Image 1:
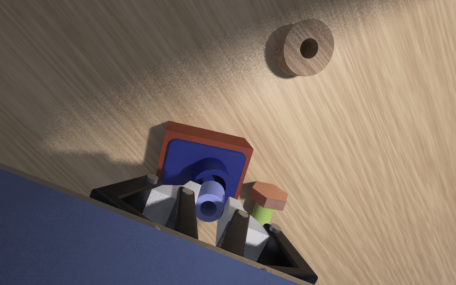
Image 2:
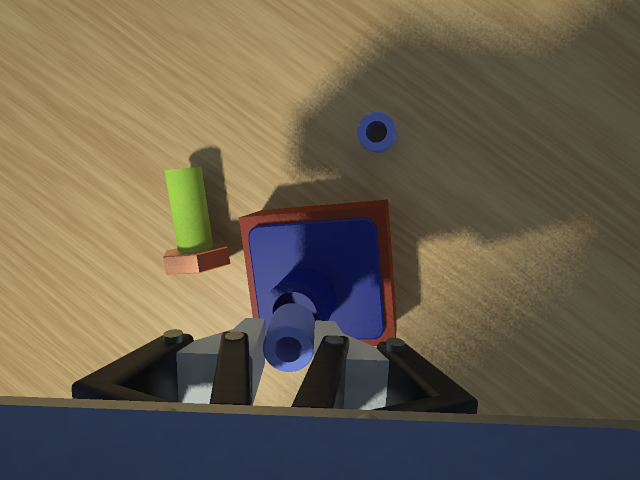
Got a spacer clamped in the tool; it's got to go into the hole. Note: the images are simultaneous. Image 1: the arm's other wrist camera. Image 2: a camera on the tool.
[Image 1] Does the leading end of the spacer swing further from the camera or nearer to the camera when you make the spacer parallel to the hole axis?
Nearer
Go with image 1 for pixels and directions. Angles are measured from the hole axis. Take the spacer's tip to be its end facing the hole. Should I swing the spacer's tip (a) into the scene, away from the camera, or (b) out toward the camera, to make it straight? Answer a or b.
b
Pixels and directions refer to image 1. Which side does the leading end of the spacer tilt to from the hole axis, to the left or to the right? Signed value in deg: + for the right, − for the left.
9
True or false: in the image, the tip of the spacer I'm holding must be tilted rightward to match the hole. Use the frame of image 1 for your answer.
False
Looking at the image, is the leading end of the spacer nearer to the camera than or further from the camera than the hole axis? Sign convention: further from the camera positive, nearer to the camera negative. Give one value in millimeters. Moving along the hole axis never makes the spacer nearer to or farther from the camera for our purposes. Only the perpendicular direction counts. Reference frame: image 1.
-1.2
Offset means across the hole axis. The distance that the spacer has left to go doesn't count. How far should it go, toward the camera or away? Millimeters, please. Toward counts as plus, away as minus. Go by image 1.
-1.2 mm
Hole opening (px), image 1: (212, 187)
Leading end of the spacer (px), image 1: (211, 193)
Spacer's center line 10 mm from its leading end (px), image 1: (209, 201)
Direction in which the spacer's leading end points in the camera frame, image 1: [0.01, -0.21, 0.98]
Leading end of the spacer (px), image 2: (292, 324)
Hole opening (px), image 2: (294, 314)
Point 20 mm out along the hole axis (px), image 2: (276, 338)
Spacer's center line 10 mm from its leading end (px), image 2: (290, 338)
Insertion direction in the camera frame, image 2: [0.20, -0.19, 0.96]
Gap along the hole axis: 7.9 mm
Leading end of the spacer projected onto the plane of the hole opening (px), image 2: (299, 315)
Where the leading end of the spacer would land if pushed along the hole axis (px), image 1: (209, 186)
